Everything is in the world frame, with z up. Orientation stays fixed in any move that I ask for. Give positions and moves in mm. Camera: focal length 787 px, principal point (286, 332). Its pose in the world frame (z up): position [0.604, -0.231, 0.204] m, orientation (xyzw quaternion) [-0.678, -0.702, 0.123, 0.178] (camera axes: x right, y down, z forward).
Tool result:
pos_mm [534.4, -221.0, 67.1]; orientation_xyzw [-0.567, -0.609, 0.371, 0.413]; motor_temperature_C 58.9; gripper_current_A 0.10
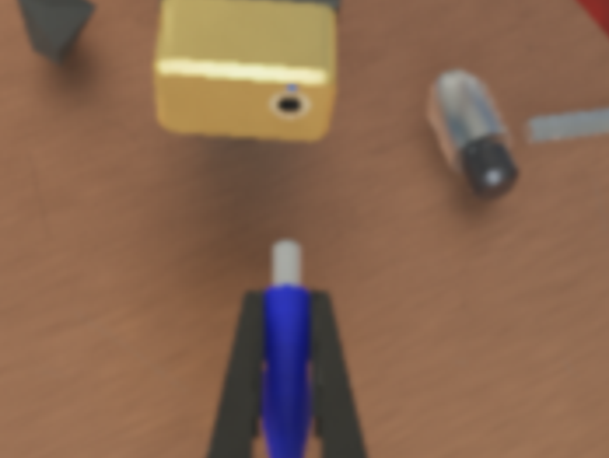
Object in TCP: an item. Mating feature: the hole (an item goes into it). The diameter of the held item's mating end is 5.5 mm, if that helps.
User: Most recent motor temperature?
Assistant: 58.9 C
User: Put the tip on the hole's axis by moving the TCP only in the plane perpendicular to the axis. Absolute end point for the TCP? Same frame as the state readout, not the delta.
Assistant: [534.4, -221.0, 67.0]
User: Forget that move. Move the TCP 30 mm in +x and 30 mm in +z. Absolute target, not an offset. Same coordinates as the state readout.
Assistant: [564.4, -221.0, 97.1]
